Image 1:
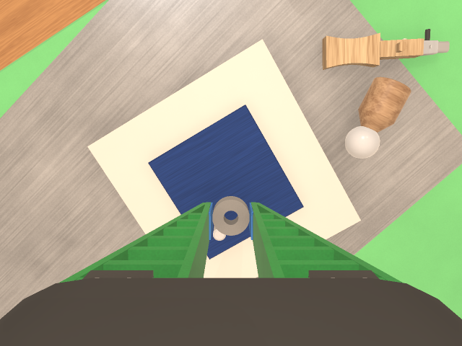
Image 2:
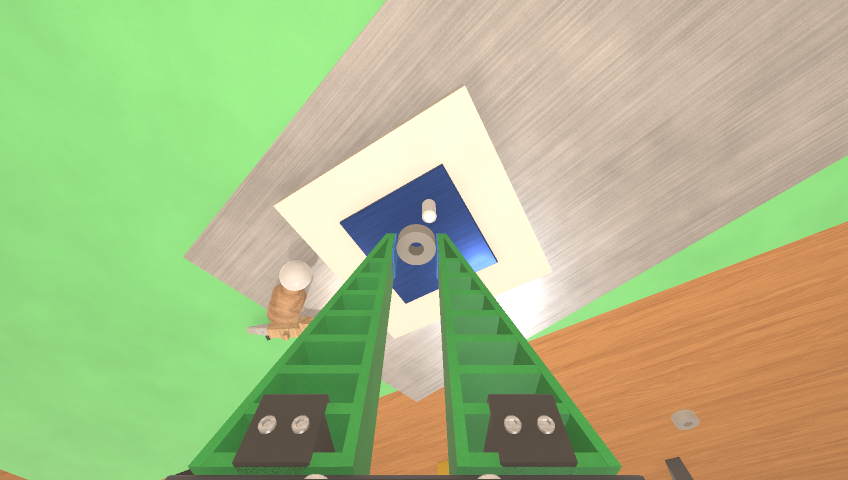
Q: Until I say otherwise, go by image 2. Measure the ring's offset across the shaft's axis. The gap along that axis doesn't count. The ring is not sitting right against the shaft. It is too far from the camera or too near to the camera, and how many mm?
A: Too far from the camera, by 14.0 mm.
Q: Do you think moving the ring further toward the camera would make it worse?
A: No
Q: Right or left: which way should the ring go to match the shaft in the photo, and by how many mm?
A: Right, 6.9 mm
